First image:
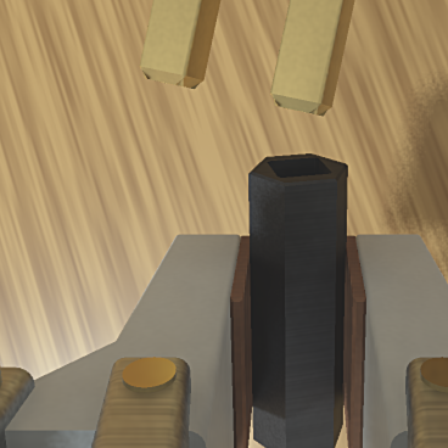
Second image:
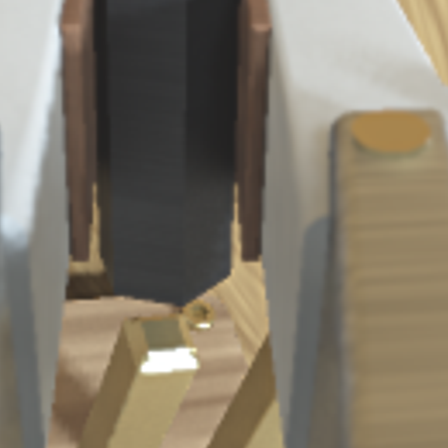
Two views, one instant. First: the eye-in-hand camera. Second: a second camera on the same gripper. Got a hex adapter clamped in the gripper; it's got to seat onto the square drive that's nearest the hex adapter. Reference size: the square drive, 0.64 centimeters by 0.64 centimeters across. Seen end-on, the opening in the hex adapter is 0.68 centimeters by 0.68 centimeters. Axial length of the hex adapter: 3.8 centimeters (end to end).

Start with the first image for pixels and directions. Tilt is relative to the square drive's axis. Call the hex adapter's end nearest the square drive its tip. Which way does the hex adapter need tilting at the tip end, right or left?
Right
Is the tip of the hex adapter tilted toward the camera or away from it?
toward
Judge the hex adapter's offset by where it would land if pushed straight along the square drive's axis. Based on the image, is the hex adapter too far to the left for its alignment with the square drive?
No
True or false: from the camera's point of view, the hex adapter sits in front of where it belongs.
False
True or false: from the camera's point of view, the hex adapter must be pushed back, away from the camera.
False
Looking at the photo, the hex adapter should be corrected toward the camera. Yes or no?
Yes
